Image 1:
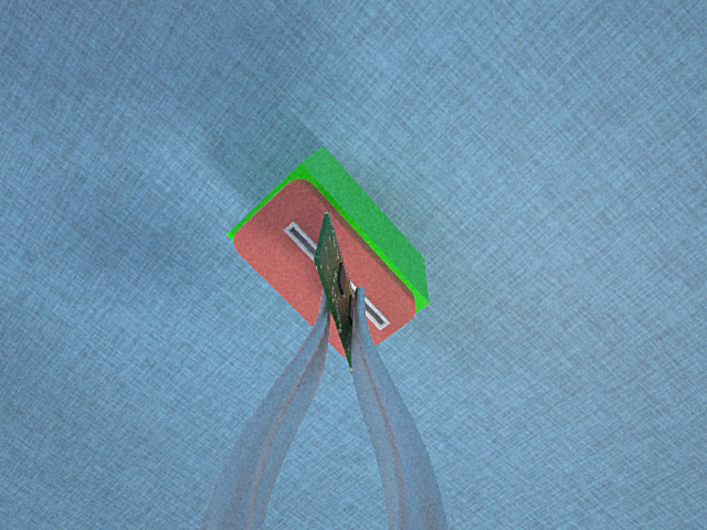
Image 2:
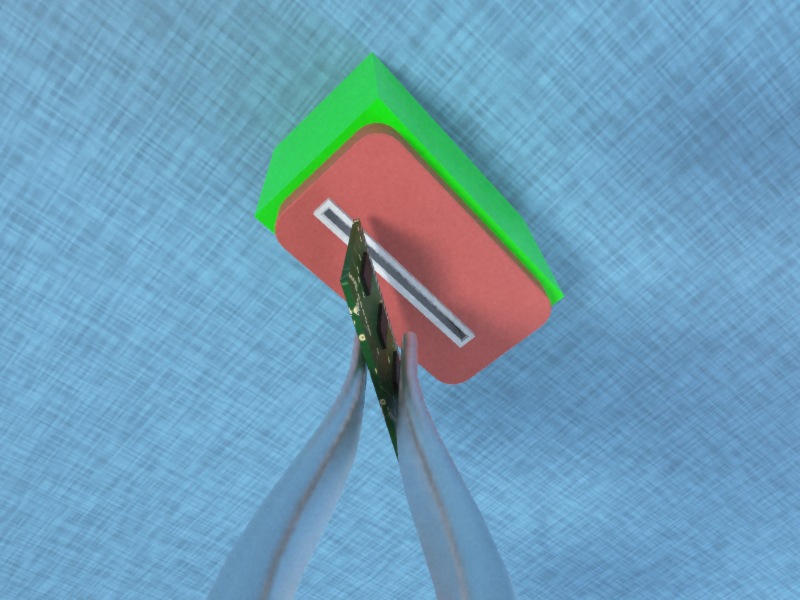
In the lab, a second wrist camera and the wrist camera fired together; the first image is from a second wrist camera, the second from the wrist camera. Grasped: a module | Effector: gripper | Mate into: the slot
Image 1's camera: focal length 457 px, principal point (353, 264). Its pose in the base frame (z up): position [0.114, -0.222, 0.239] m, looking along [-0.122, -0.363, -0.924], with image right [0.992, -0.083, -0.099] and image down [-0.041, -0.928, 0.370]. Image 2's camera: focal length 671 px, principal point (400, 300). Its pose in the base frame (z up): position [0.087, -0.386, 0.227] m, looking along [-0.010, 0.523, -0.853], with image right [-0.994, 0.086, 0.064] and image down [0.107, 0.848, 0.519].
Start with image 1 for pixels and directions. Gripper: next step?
Tilt the module's back end 6° left and 5° closer to the camera, pivoting on its leading end. Turn it 28° counterclockwise, as seen from its back end. Shift the module 2.7 mm left and 6.5 mm farther from the camera. Then guide it straight in.
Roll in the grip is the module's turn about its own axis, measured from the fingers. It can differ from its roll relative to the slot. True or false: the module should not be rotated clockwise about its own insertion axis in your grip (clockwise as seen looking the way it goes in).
False
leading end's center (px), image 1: (346, 275)
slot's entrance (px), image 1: (338, 278)
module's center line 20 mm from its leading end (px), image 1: (343, 302)
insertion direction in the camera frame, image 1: [0.10, -0.37, 0.92]
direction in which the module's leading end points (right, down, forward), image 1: [0.03, -0.47, 0.88]
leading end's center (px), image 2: (385, 315)
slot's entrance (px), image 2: (399, 279)
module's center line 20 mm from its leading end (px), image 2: (382, 352)
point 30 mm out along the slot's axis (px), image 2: (407, 341)
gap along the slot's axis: 9.3 mm
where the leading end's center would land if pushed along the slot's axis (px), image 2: (383, 296)
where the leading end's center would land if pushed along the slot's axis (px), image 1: (349, 266)
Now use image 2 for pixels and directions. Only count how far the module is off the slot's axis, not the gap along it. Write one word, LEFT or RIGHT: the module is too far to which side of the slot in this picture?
LEFT
